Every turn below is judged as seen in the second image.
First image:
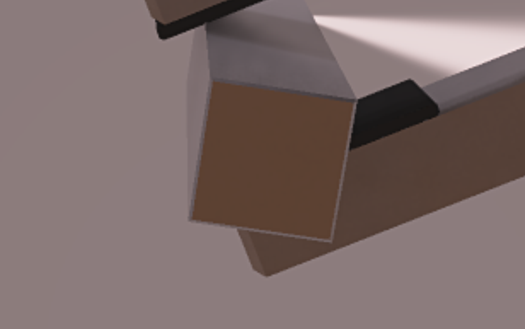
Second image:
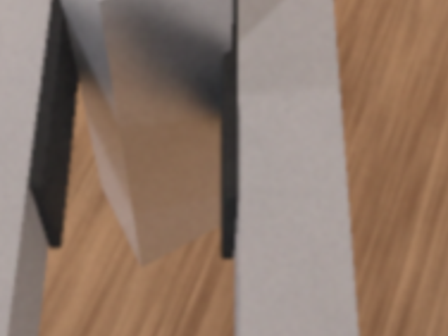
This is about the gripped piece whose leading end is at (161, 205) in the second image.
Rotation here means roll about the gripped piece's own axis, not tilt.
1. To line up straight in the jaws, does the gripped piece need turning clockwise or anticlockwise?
clockwise
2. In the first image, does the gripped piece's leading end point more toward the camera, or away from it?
toward
